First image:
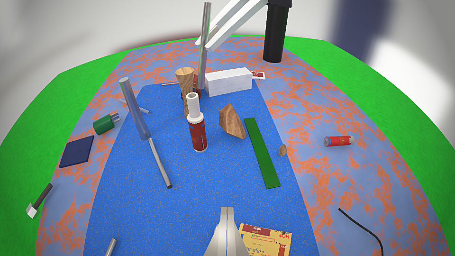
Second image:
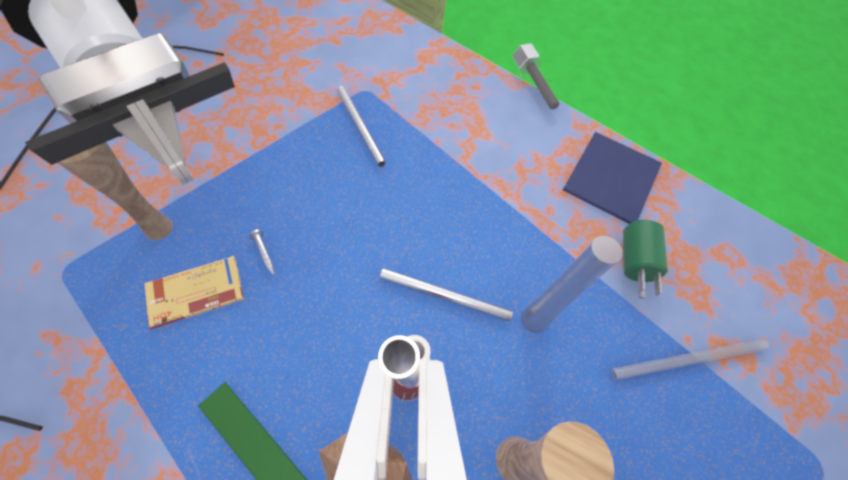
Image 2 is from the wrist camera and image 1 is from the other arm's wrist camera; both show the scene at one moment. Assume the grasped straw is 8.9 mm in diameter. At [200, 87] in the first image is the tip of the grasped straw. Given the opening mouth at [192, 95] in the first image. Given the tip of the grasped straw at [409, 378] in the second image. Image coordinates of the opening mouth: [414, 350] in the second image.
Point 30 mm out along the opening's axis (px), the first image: [189, 74]
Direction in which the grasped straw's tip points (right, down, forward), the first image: [-0.13, 0.76, 0.64]
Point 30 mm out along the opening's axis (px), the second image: [418, 334]
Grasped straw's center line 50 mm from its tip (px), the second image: [406, 371]
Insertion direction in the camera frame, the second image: [-0.06, 0.47, 0.88]
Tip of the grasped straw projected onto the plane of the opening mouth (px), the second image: [409, 380]
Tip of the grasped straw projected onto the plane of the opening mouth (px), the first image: [201, 91]
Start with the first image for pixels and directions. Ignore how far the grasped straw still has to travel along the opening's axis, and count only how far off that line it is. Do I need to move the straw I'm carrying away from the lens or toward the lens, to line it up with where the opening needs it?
I need to move it toward the lens.
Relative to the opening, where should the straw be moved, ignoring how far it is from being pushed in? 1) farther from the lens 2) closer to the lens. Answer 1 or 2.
2
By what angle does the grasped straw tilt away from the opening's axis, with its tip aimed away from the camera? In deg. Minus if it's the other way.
-2
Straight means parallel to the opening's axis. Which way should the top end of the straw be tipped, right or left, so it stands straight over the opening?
It should be tipped left.
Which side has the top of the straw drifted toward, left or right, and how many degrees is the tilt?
Right, 8°
